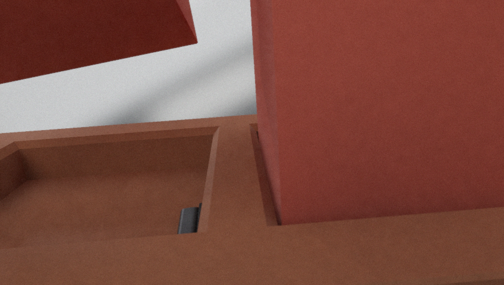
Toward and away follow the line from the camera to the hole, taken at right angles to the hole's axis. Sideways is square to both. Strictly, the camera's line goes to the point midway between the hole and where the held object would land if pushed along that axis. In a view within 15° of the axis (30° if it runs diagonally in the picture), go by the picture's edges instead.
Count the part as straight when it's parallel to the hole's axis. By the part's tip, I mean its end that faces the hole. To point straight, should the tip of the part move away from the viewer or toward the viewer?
away
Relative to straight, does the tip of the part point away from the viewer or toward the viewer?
toward
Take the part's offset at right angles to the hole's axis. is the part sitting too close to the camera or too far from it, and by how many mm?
too close to the camera, 1.8 mm
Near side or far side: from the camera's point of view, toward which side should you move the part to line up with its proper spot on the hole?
Far side
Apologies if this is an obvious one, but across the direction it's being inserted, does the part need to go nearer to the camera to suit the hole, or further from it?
further
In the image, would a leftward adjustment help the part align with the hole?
No
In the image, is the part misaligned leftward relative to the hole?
Yes
